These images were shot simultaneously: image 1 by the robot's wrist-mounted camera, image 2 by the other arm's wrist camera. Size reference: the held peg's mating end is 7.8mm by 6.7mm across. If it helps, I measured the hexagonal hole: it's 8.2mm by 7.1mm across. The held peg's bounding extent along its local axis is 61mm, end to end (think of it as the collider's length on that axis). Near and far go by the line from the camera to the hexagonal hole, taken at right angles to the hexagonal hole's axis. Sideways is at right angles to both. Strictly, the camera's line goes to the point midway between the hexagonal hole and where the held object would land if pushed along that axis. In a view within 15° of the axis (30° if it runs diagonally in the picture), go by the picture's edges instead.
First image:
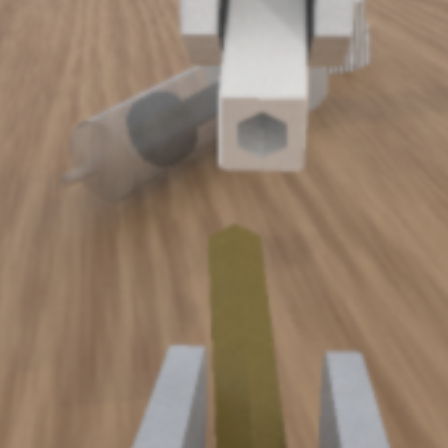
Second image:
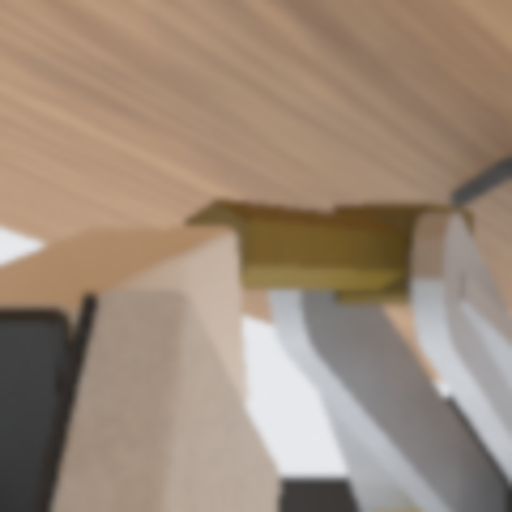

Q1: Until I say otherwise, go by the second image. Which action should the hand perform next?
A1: Swing the held peg's rear end 12 degrees toward the top of the picture, pivoting on its leading end. Shift the held peg 3.3 mm toward the bottom of the picture and 1.8 mm toward the viewer. Then push it straight in.
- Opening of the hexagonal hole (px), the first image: [262, 135]
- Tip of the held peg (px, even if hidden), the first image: [234, 247]
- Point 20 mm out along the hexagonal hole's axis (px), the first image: [258, 229]
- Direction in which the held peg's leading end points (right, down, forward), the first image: [0.00, -0.55, 0.83]
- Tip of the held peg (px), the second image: [216, 243]
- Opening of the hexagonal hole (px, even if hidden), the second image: [166, 317]
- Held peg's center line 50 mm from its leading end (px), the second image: [401, 255]
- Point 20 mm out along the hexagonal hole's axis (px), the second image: [247, 270]
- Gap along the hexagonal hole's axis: 21.0 mm
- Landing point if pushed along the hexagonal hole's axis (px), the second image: [126, 288]
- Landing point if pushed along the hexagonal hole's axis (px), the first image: [240, 147]
